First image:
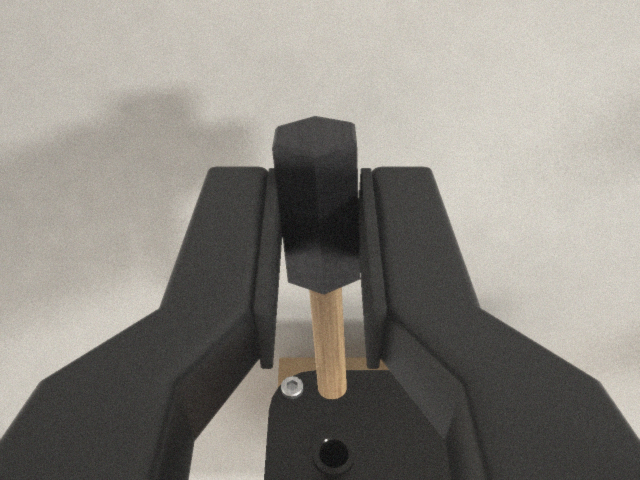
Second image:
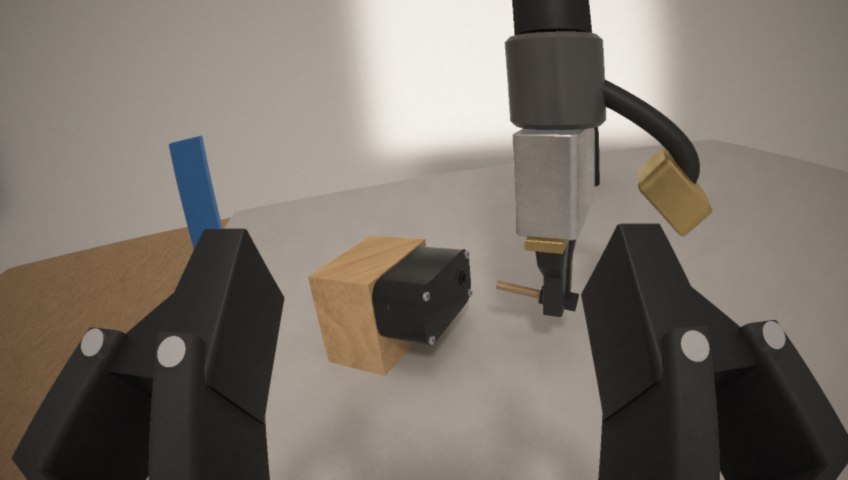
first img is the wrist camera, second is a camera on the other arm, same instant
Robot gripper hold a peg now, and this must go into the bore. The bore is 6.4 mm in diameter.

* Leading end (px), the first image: [332, 387]
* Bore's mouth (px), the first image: [333, 452]
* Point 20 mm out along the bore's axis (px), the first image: [335, 408]
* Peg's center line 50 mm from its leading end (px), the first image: [316, 160]
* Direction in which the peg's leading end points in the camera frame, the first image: [0.06, 0.82, 0.57]
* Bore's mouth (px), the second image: [463, 278]
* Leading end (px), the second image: [497, 284]
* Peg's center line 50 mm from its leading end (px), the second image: [570, 301]
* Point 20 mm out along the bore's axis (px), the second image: [491, 280]
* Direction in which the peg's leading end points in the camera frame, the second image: [-0.92, -0.20, 0.34]
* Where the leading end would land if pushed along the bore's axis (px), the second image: [464, 281]
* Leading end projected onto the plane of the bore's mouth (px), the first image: [331, 440]
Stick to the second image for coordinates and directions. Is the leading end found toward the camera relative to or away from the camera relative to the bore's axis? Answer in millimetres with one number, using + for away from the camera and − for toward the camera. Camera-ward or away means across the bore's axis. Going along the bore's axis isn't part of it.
1.8
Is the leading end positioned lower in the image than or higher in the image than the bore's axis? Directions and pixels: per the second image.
Lower
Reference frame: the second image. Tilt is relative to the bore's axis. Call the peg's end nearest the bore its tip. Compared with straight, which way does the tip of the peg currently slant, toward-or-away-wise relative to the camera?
Toward the camera
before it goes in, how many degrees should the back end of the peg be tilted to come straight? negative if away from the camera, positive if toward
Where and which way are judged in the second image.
+8°
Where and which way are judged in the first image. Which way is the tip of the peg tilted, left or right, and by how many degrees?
Right, 4 degrees
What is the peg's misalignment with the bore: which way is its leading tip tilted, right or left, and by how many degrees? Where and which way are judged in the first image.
Right, 4 degrees
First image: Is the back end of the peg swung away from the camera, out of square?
Yes
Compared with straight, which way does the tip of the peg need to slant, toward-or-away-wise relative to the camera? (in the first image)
Away from the camera
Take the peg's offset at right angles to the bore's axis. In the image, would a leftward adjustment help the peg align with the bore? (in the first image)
No
